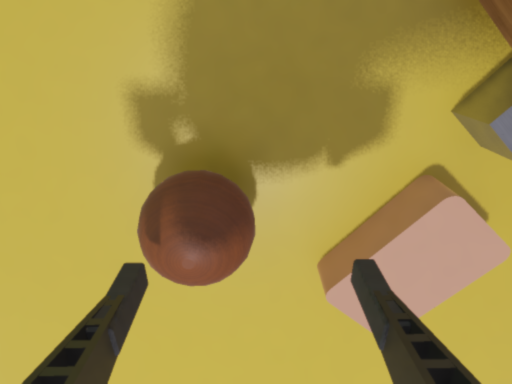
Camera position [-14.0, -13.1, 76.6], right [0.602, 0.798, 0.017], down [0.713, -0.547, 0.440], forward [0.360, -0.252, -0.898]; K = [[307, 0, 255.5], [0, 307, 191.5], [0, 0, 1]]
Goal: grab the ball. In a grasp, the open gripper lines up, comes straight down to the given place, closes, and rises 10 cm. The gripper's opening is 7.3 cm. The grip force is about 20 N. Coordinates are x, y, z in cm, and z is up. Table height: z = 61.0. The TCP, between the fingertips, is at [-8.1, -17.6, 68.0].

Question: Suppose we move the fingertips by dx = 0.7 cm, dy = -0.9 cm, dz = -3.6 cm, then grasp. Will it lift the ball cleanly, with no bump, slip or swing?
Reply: No.

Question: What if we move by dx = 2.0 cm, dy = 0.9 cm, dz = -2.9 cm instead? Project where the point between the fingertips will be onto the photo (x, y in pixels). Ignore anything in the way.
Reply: [292, 246]
